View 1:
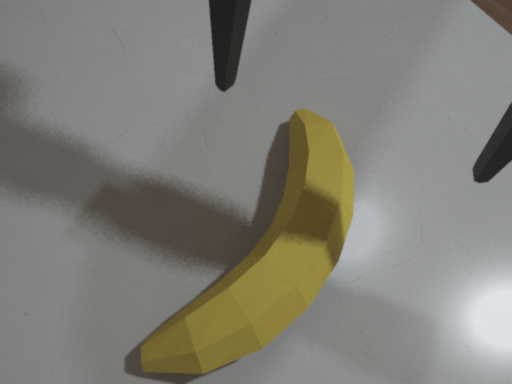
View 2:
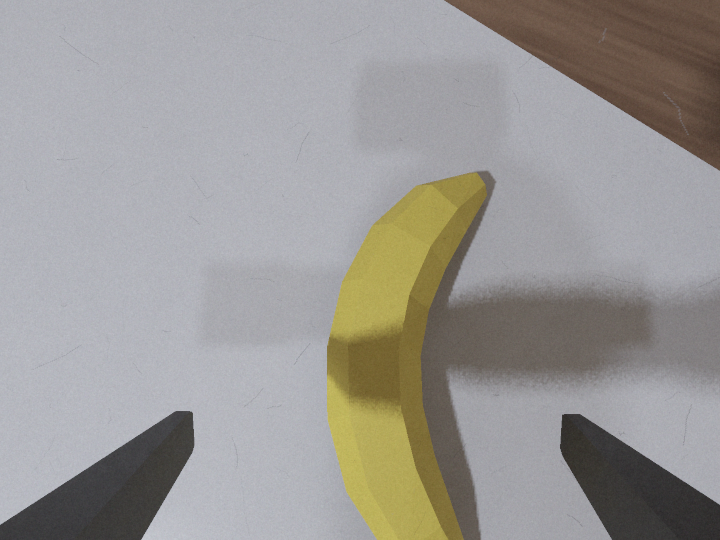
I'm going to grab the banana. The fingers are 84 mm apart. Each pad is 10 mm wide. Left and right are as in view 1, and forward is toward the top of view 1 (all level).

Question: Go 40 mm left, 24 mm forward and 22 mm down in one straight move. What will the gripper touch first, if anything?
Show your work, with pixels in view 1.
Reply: Path of the gripper's tip: (344, 129) to (228, 114)
Height above the table: 60 mm to 37 mm
Nothing is in the way.
Answer: Nothing
